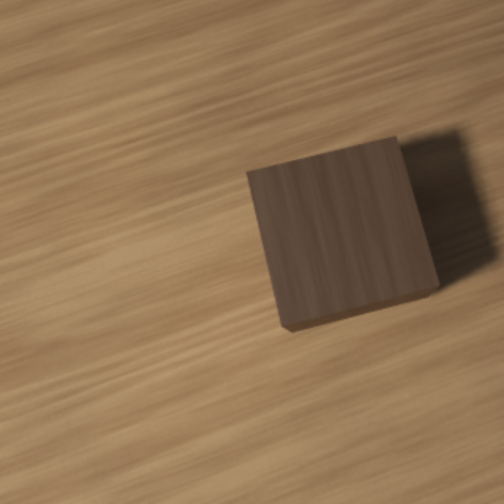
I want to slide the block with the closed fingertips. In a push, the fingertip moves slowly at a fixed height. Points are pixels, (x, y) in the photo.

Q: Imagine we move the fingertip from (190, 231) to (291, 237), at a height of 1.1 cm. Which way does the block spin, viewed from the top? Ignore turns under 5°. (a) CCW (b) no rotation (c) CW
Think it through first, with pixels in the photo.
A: In the photo, it goes mostly right.
The center of mass is at (342, 237).
The push's line passes through the center of mass.
Pushing right, through the center of mass, slides it with almost no turn.
Answer: b
